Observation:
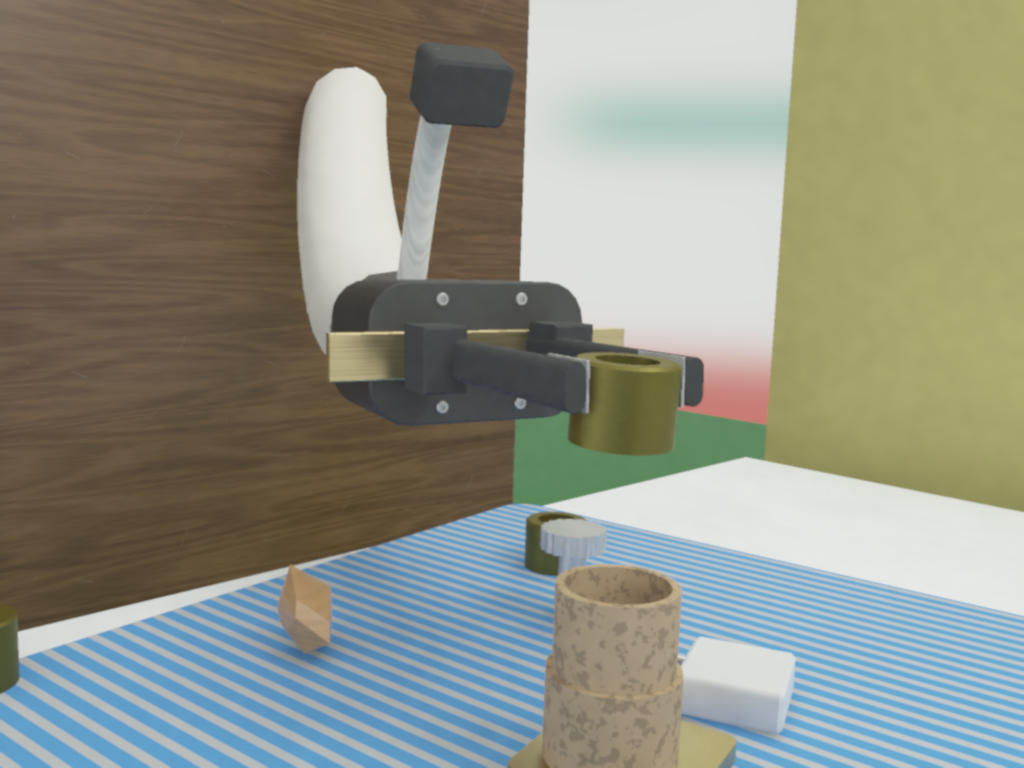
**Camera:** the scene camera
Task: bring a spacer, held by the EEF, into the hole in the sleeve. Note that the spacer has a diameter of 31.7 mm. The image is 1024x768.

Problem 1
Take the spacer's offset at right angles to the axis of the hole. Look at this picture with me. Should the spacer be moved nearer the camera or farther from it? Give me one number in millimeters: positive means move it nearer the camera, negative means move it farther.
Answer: +2.6 mm
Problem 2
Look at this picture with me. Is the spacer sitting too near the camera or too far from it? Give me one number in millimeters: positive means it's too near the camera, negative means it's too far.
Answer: -2.6 mm
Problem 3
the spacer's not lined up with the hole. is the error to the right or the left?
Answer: to the left
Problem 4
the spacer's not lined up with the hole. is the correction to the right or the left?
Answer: to the right
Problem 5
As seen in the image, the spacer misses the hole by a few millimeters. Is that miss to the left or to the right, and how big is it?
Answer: To the left, 1.4 mm
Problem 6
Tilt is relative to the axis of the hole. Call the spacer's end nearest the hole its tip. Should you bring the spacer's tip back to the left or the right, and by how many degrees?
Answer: The right, 2°
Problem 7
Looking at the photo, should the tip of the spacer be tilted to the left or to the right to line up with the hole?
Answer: To the right.
